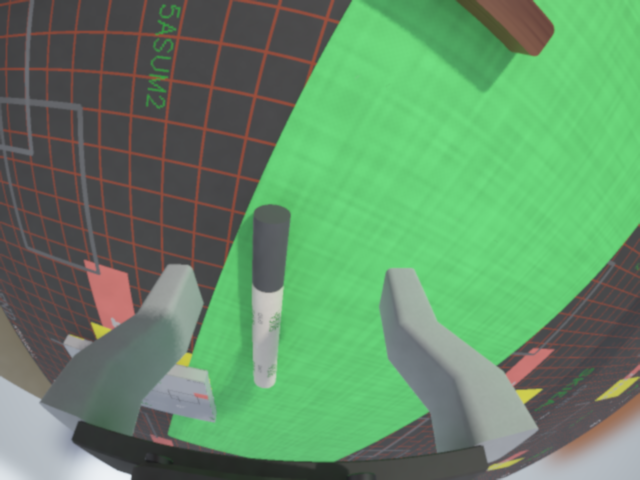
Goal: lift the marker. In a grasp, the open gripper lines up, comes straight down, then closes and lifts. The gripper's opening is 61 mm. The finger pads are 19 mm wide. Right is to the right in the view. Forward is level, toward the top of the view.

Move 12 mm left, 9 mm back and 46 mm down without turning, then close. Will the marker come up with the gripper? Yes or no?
Yes

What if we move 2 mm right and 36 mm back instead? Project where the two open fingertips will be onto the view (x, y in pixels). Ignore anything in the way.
(224, 350) and (373, 353)

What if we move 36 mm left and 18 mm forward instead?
(96, 242) and (265, 244)

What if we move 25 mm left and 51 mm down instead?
(181, 211) and (308, 210)

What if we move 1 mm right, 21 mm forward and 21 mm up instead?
(157, 282) and (409, 288)
